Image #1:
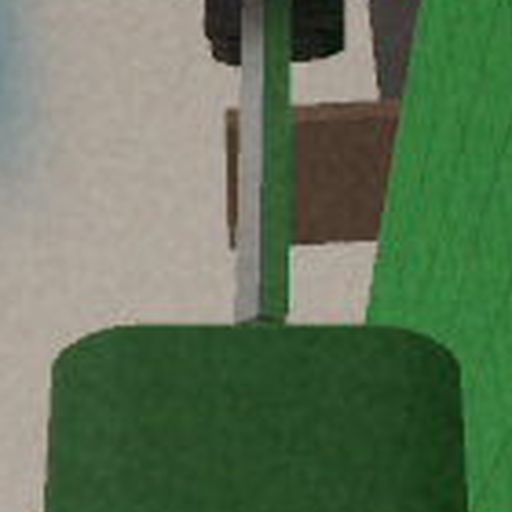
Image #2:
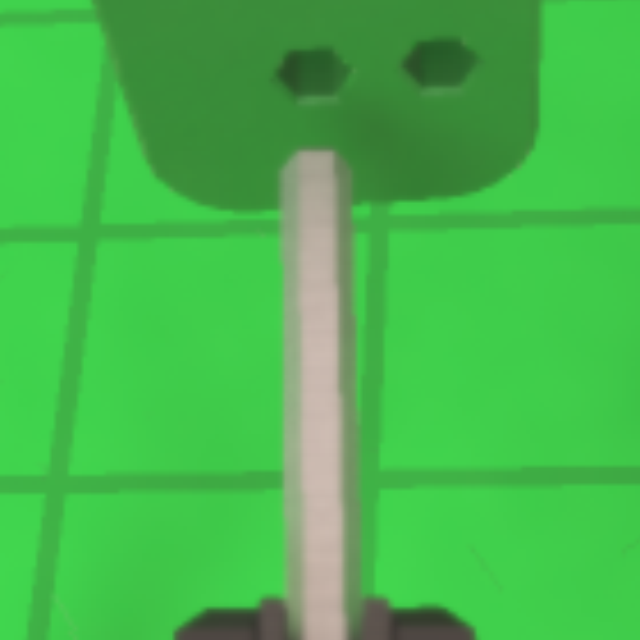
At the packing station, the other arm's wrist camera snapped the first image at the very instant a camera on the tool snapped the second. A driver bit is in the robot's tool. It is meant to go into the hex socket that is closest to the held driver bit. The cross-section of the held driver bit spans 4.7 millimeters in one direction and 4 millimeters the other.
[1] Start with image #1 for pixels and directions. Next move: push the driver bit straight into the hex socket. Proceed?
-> Not yet. Roll the driver bit 6.1° counterclockwise, as seen from its tail end. Then slide it straight in.
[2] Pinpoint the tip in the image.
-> (261, 333)
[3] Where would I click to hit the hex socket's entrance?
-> (259, 412)
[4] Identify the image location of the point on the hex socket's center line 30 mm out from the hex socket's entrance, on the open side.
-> (259, 97)
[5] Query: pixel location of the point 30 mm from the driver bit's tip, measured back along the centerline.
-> (266, 33)
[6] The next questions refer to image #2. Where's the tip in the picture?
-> (316, 166)
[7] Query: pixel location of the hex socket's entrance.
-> (313, 77)
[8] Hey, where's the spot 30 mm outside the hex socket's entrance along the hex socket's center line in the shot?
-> (316, 474)
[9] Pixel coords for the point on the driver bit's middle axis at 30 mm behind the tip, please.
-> (323, 584)
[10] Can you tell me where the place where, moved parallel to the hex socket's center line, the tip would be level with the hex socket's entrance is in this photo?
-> (315, 78)
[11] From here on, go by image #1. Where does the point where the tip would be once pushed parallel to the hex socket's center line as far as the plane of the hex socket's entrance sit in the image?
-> (261, 413)
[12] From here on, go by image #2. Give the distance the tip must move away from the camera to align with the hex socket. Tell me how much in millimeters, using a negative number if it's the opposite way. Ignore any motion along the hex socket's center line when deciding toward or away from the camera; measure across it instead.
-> 0
